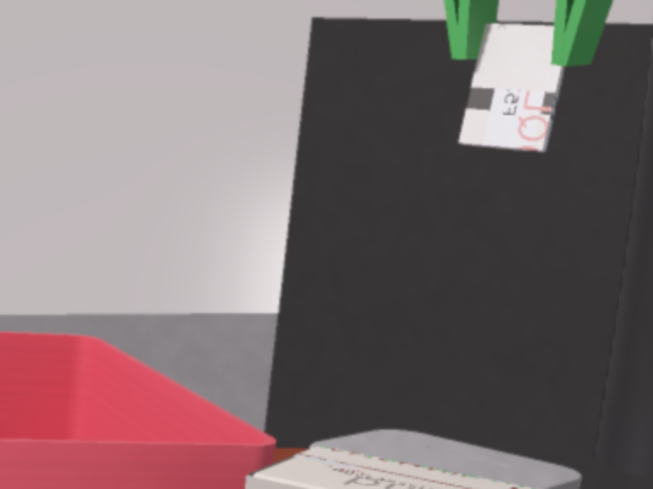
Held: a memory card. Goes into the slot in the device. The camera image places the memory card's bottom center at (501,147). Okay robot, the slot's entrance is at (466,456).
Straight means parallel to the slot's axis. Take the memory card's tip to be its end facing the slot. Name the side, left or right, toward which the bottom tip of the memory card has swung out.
left

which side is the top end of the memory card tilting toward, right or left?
right

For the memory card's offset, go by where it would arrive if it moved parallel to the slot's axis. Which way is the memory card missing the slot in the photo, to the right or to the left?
It's missing it to the left.

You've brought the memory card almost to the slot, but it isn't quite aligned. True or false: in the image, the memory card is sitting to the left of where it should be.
True

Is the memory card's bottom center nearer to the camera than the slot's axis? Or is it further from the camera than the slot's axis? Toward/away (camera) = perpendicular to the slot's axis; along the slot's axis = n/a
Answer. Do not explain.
further

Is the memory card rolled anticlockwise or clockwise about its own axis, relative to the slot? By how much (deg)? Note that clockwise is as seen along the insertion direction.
0°

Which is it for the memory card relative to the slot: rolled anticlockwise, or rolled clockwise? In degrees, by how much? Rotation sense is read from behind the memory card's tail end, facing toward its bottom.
0°

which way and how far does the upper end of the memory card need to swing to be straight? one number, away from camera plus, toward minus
-10°

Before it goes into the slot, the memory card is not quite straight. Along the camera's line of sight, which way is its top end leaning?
Away from the camera
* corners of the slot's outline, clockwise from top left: (422,446), (428,445), (510,465), (505,466)
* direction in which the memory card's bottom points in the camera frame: [-0.21, 0.98, 0.08]
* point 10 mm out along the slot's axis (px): (471,419)
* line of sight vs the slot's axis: 79°

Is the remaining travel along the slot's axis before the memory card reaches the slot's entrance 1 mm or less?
no
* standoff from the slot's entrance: 81.2 mm
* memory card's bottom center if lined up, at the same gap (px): (511,148)
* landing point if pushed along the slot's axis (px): (457,447)
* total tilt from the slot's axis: 11°
